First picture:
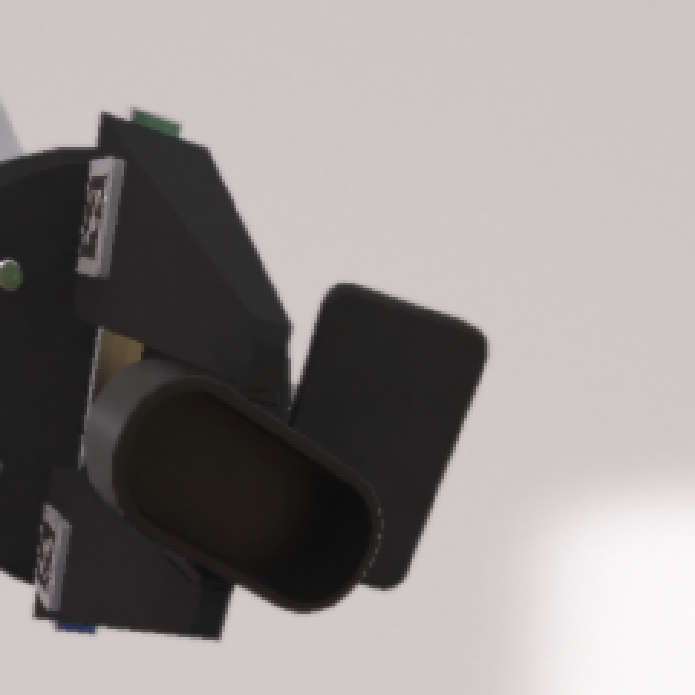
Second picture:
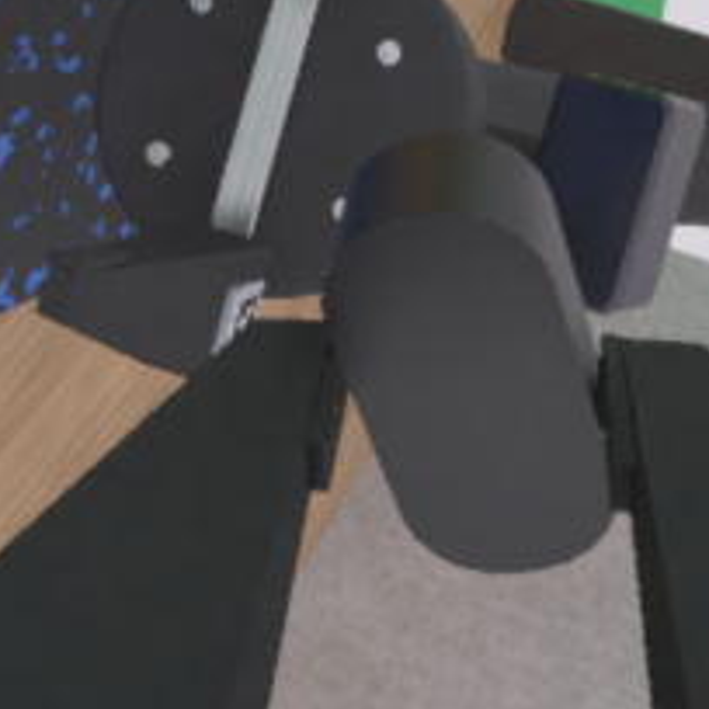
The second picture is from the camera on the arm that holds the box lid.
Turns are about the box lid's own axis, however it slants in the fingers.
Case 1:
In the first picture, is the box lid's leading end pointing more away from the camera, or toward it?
Toward

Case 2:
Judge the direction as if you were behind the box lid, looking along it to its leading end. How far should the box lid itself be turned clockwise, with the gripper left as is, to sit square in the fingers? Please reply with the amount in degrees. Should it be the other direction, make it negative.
17.8

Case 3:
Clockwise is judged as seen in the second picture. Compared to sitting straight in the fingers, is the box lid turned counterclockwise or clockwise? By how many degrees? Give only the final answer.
Counterclockwise, 17.8°

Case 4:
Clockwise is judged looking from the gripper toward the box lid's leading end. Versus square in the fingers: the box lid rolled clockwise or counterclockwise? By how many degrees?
Counterclockwise, 17.8°

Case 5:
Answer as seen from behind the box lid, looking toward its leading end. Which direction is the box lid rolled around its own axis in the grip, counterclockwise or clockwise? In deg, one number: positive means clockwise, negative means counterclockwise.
-17.8

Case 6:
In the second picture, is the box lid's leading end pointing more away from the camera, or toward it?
Away
